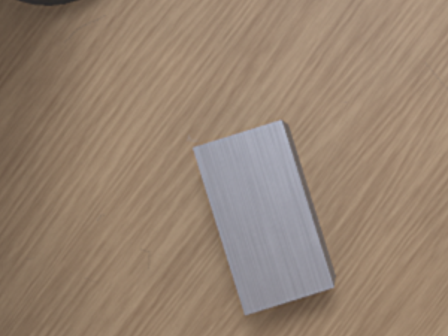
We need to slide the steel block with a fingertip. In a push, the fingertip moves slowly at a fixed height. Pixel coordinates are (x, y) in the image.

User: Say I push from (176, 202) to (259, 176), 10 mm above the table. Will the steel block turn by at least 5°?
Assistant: Yes.
